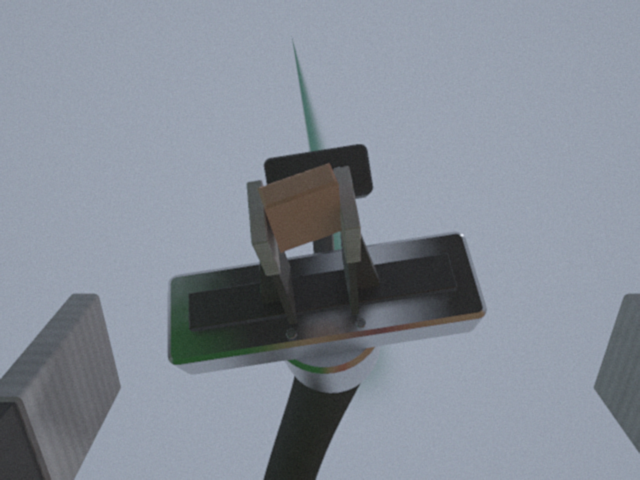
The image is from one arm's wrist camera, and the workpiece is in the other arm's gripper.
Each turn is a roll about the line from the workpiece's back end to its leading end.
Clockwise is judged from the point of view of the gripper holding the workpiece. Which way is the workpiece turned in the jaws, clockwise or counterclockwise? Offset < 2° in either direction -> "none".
Clockwise
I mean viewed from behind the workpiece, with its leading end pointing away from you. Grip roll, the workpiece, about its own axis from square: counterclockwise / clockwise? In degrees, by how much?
Clockwise, 12°
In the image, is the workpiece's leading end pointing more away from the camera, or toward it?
Toward
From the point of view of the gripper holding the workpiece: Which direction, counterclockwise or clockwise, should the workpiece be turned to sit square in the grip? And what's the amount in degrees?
Counterclockwise, 12°
